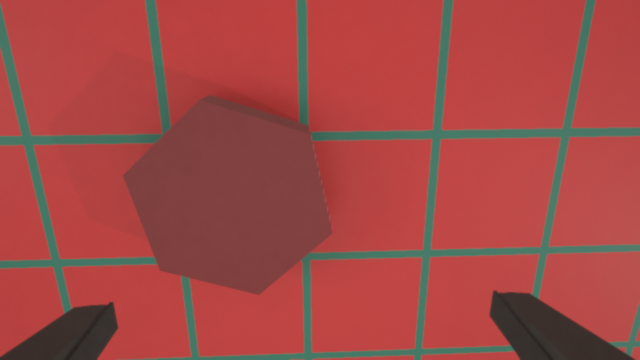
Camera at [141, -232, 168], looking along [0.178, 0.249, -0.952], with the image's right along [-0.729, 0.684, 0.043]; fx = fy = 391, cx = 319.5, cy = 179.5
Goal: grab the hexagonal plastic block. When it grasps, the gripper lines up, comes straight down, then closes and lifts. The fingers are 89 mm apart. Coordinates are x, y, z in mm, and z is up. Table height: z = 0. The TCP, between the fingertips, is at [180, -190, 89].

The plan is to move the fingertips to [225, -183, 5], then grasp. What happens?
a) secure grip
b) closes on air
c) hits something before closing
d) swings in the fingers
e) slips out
e

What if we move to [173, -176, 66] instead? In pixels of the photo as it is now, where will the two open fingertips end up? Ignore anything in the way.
[206, 278] and [501, 269]

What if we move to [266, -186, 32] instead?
[53, 356] and [269, 348]
